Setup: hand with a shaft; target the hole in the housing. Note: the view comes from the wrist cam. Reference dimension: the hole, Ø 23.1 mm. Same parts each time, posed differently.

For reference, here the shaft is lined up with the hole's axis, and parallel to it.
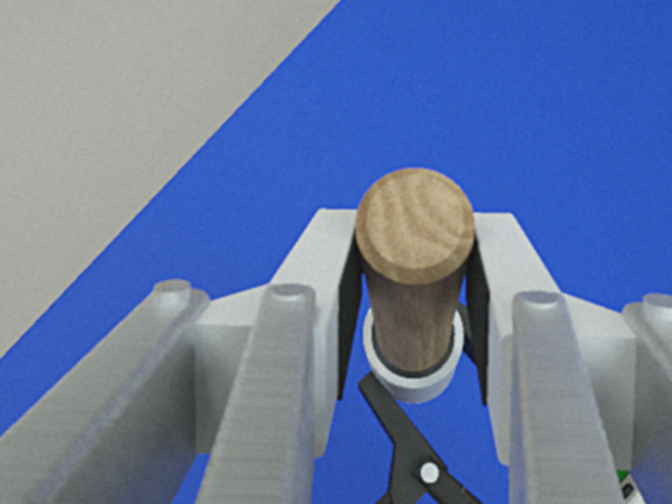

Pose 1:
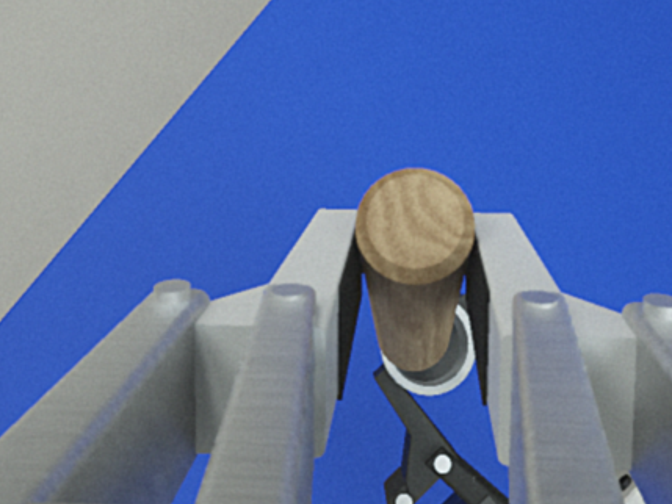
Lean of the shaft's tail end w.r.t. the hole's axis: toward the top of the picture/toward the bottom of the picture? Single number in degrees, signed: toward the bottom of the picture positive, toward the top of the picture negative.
-10
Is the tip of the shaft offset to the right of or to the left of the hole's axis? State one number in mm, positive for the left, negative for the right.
+4
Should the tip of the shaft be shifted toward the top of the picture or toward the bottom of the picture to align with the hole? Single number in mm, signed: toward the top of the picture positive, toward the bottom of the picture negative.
-2
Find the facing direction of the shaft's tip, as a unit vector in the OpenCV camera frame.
[0.03, 0.51, 0.86]
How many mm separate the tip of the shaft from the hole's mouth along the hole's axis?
Hard to tell from nearly end-on: about 0 to 15 mm. A look from the side would help.

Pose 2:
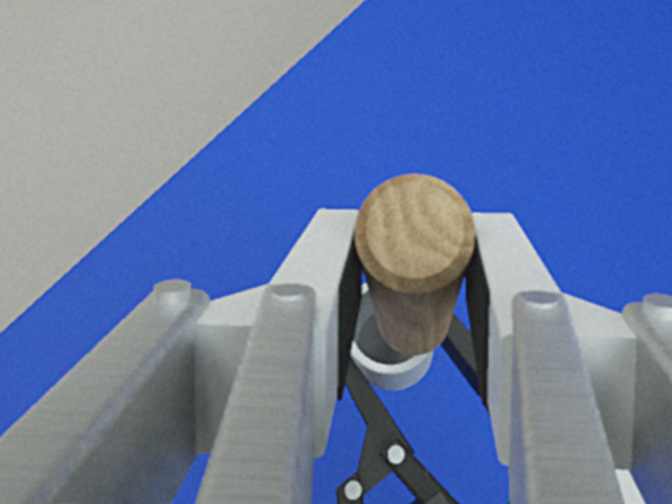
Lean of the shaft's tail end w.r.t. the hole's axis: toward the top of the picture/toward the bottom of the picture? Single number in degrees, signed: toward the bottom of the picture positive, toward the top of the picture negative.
+3
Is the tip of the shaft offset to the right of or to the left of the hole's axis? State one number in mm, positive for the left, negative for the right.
-7
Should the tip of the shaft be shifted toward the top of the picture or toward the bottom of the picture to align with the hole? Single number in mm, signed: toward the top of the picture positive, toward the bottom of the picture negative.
+1
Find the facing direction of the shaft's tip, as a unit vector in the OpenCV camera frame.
[0.03, 0.46, 0.89]
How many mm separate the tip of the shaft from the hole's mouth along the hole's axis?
Hard to tell from nearly end-on: about 0 to 16 mm. A look from the side would help.

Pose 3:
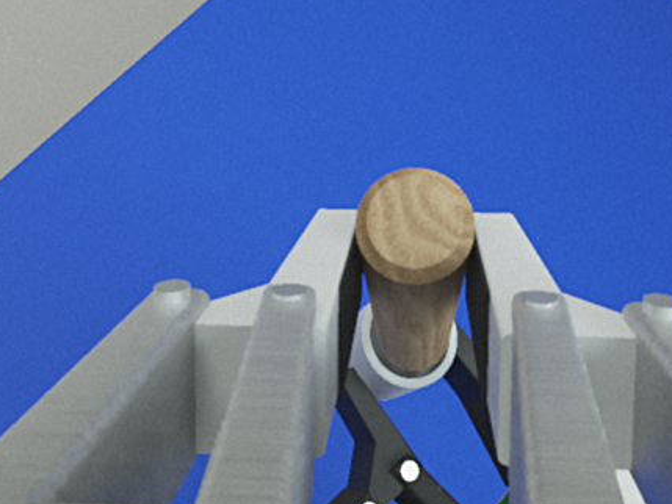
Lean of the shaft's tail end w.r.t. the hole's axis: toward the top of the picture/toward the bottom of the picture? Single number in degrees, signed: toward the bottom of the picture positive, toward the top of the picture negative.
-1
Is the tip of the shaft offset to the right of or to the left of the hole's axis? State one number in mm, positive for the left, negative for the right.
0
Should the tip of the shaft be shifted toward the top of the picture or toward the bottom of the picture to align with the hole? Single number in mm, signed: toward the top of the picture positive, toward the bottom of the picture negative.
0
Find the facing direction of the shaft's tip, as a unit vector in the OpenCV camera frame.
[0.03, 0.51, 0.86]
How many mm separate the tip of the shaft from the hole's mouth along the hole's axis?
3 mm

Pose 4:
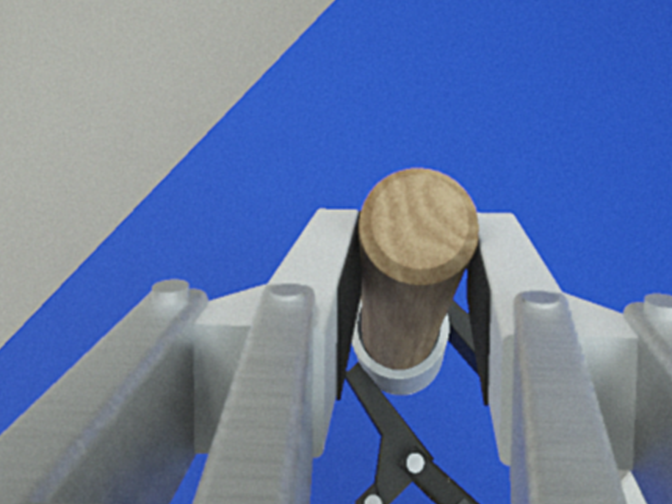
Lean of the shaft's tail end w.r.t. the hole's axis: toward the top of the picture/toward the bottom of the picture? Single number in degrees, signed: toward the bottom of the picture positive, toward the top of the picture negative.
0
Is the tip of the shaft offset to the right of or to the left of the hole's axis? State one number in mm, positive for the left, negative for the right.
0
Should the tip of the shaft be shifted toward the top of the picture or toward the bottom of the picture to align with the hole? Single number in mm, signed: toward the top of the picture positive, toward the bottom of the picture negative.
+2
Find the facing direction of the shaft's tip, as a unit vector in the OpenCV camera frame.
[-0.02, 0.51, 0.86]
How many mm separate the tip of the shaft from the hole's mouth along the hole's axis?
Hard to tell from nearly end-on: about 0 to 4 mm. A look from the side would help.

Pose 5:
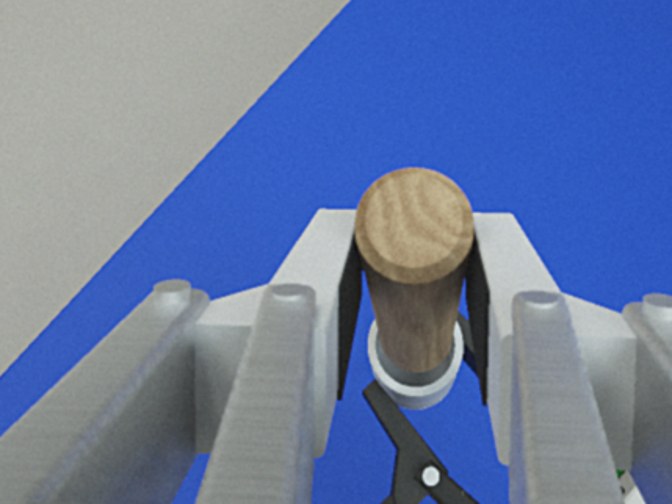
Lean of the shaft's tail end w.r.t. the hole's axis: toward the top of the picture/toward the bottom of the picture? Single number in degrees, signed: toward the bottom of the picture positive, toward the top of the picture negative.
0
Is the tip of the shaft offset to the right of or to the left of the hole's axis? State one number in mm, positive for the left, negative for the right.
0
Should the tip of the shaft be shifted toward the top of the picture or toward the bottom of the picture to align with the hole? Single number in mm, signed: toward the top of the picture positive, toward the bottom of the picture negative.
0
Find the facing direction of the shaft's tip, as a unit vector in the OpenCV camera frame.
[0.04, 0.51, 0.86]
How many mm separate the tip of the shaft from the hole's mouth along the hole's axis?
Hard to tell from nearly end-on: about 0 to 17 mm. A look from the side would help.
